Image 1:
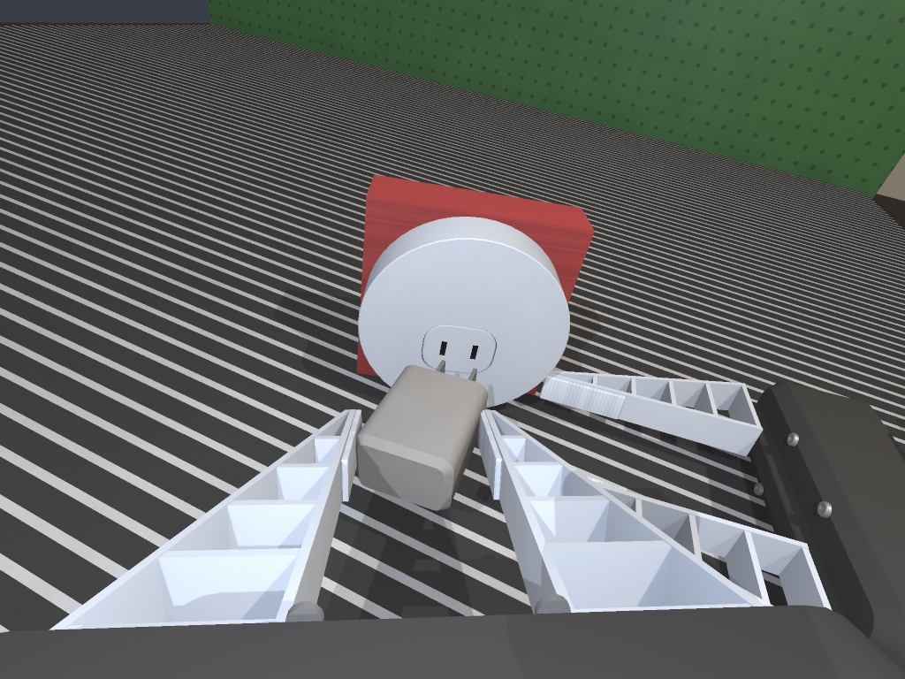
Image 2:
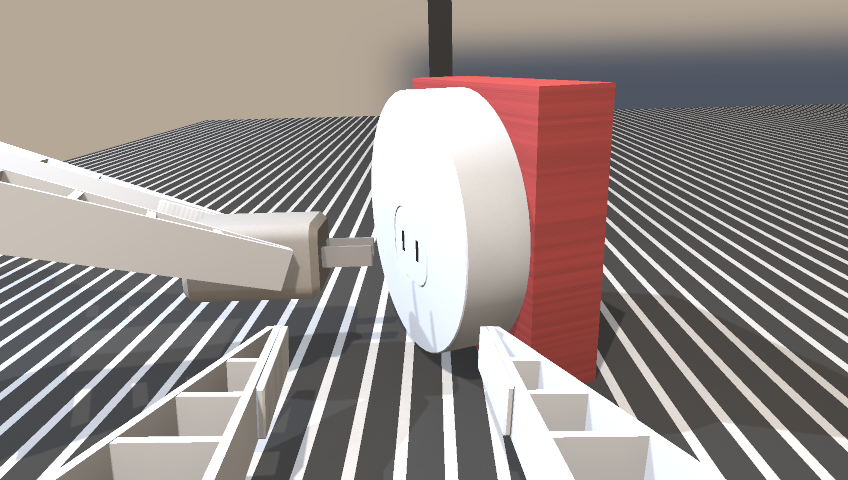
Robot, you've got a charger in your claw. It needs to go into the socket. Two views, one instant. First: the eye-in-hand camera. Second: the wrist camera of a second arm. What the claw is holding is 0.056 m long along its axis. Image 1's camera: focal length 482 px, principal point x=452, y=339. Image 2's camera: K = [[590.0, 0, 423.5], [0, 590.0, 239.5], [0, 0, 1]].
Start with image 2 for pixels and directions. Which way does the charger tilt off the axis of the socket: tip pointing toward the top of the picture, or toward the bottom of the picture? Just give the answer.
Down
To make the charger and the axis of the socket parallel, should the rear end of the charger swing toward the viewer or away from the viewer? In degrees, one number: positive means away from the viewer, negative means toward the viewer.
-18.3
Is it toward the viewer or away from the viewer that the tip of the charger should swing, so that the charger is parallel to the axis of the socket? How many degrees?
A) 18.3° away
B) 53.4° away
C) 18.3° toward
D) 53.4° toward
A
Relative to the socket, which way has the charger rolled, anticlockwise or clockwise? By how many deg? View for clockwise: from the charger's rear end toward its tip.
Anticlockwise, 5.7°
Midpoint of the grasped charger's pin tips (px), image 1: x=459, y=370
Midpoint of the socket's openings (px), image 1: x=458, y=350
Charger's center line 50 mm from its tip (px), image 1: x=407, y=464
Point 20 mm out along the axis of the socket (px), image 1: x=459, y=383
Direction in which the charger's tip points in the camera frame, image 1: [0.33, -0.52, 0.79]
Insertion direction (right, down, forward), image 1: [0.00, -0.60, 0.80]
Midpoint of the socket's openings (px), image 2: x=410, y=245
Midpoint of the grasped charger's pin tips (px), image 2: x=373, y=250
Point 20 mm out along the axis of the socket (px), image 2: x=350, y=254
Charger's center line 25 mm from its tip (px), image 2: x=294, y=253
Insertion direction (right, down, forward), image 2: [0.93, -0.13, 0.35]
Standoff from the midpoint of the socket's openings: 12.4 mm
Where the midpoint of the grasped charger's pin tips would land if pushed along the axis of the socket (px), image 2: x=410, y=245
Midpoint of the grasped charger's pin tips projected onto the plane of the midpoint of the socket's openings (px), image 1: x=458, y=350
